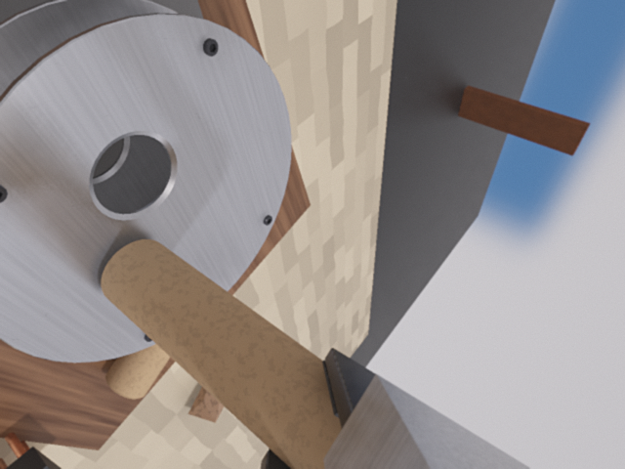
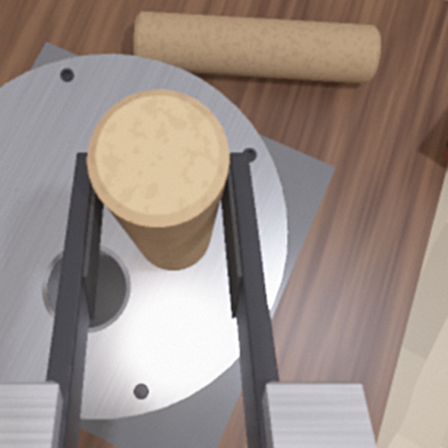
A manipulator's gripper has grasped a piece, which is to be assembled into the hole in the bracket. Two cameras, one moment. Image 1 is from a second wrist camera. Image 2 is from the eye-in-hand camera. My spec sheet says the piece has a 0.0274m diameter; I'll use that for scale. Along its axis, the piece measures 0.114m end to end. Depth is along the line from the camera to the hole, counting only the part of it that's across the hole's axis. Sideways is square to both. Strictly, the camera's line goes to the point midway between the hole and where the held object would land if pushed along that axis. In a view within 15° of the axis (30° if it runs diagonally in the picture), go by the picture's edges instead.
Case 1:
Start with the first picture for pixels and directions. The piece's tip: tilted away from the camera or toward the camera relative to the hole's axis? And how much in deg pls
Away, 2 degrees

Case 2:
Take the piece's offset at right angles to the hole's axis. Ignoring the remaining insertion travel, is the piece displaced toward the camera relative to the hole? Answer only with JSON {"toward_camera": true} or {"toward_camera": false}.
{"toward_camera": false}

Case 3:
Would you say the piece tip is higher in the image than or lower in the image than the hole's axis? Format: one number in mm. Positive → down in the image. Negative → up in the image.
26.4

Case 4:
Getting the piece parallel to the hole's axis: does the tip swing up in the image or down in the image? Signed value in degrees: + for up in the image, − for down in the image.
1

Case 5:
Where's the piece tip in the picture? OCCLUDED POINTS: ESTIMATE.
[133, 269]

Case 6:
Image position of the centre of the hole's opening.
[137, 177]

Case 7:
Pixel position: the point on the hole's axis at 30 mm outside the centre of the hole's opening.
[193, 214]

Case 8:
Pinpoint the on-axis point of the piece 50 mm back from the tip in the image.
[221, 341]

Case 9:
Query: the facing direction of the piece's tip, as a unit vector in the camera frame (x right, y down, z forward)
[-0.77, -0.42, 0.47]

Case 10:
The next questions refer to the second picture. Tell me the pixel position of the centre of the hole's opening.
[86, 287]

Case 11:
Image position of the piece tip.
[173, 234]

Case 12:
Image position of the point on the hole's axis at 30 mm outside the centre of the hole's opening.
[73, 279]

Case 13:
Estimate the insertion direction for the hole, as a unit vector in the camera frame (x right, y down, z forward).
[0.02, 0.24, 0.97]

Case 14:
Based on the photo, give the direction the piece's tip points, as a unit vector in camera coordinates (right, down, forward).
[0.05, 0.21, 0.98]

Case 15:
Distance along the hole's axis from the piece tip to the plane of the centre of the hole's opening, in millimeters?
1.6 mm

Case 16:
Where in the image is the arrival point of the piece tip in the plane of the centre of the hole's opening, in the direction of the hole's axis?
[173, 234]

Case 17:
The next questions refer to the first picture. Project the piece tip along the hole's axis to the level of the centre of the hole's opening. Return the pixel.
[131, 267]
